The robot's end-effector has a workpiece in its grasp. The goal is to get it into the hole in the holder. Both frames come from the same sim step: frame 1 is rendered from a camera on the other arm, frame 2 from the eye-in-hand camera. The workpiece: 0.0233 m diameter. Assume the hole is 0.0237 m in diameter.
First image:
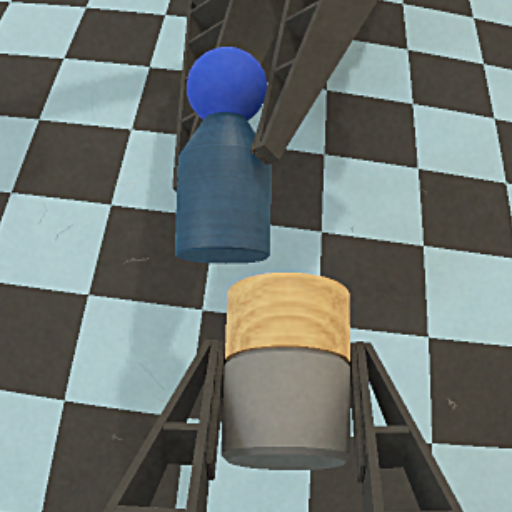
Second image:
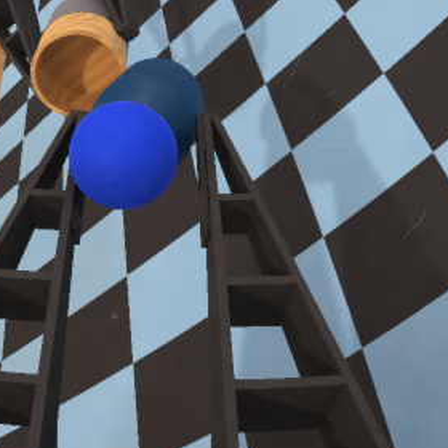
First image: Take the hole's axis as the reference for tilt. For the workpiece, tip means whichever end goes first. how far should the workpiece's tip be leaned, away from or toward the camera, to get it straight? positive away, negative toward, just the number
-15°
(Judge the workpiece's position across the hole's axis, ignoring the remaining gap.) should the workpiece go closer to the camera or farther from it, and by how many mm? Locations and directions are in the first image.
closer to the camera, 15 mm
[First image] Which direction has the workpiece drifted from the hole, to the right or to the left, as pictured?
It has drifted to the left.
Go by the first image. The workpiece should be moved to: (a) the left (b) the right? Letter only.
b
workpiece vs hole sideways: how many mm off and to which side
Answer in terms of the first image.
15 mm, left
